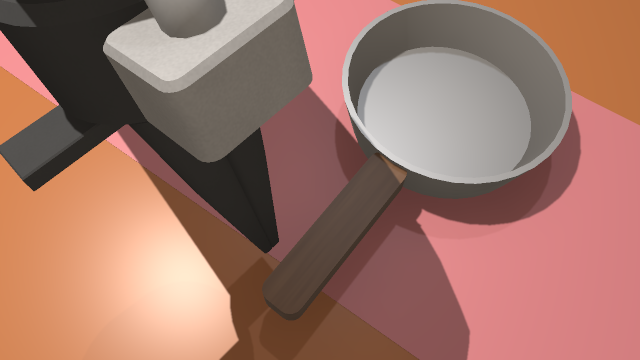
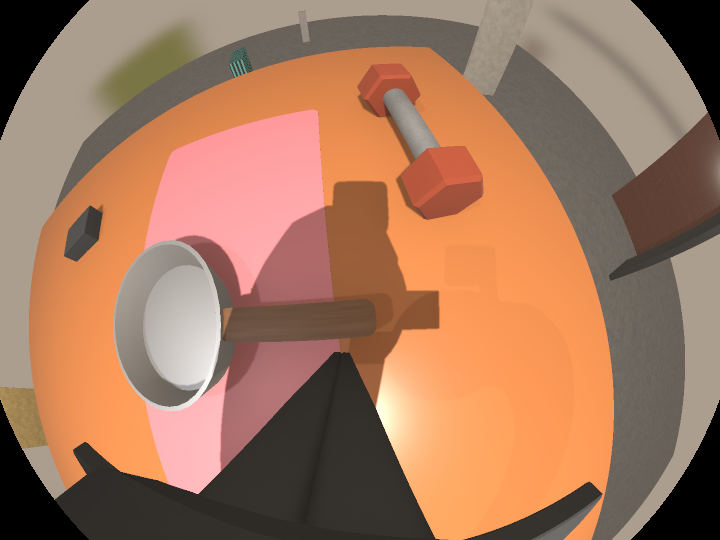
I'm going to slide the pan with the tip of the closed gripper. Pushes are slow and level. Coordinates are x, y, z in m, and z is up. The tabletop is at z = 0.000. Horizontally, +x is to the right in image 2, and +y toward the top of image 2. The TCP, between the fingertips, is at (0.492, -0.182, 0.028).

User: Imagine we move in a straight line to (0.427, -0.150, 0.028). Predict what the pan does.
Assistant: It slides, and turns counterclockwise by about 20° (seen from above).

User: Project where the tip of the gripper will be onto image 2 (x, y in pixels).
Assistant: (242, 301)

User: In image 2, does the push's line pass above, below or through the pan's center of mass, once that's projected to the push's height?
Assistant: Above it

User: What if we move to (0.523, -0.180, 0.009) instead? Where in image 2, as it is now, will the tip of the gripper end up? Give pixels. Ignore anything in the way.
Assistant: (390, 352)

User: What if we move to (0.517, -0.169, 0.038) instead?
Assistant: (386, 336)

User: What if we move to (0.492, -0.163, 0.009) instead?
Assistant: (344, 326)

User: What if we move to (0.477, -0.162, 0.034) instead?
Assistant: (314, 324)

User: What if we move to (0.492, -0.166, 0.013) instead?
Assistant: (343, 332)

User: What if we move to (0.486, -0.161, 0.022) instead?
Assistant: (333, 323)
